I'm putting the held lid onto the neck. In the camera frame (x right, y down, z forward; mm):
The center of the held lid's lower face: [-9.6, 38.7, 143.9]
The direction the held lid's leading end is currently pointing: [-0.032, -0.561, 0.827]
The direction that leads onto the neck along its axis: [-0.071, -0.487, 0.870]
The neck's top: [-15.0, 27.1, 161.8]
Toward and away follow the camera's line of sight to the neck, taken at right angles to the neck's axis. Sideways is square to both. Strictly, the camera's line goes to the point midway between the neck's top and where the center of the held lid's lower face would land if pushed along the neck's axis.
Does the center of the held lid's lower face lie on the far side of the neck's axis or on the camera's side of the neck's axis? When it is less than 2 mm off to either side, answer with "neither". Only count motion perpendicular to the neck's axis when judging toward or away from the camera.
neither
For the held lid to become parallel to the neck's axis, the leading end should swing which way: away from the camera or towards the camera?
Away
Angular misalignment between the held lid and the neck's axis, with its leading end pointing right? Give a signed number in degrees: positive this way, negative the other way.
2
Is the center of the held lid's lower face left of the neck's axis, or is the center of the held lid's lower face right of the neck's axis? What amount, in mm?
Right, 3.9 mm
